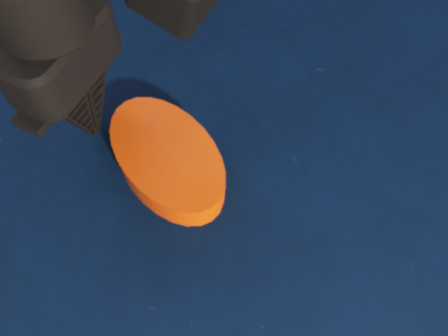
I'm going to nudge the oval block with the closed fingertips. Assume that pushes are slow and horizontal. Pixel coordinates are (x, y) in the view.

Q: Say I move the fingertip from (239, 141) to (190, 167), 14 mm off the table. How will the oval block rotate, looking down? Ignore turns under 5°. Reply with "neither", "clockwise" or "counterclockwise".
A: clockwise
